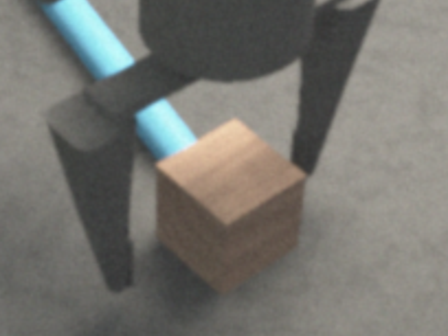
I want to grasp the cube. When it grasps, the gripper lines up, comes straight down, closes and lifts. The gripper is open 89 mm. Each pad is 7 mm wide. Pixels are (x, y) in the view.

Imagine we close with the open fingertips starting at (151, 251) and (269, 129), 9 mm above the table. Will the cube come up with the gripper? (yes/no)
no
